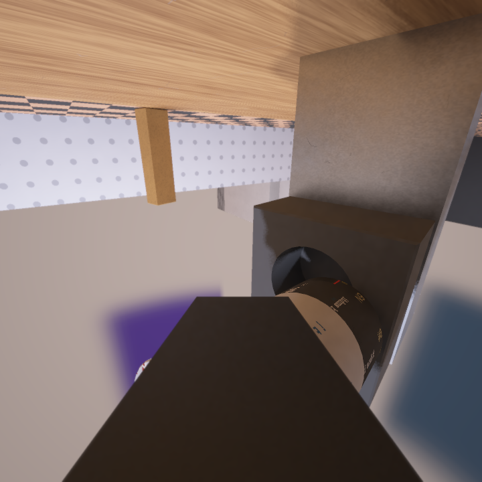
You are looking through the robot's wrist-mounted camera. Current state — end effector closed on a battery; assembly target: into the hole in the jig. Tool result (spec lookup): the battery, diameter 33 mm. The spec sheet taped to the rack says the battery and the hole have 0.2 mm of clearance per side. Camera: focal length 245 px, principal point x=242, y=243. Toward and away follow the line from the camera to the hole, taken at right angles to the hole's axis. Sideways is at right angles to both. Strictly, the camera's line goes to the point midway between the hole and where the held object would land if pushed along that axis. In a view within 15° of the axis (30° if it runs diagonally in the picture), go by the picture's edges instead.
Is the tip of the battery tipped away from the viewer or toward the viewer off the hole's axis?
Away

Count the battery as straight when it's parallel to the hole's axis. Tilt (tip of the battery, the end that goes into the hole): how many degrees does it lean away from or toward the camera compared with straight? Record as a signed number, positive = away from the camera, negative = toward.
9°

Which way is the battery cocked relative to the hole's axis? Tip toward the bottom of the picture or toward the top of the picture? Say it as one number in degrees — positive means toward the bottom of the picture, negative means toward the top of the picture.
4

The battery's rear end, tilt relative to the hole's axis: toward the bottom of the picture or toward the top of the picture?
Up

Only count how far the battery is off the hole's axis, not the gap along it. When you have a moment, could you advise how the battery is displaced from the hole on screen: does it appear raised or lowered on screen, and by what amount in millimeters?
Lowered, 13 mm

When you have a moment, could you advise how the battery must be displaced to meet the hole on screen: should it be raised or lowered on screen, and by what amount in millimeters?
Raised, 13 mm
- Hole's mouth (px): x=308, y=290
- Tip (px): x=329, y=323
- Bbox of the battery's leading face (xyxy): [287, 276, 382, 371]
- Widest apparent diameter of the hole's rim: 96 px
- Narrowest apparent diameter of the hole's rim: 71 px
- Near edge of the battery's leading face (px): x=363, y=294
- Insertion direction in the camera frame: [0.68, -0.27, 0.68]
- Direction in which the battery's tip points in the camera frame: [0.65, -0.12, 0.75]
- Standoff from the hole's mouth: 3 mm
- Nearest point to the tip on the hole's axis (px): x=304, y=293
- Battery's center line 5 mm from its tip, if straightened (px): x=322, y=331
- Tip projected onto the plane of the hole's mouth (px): x=332, y=319
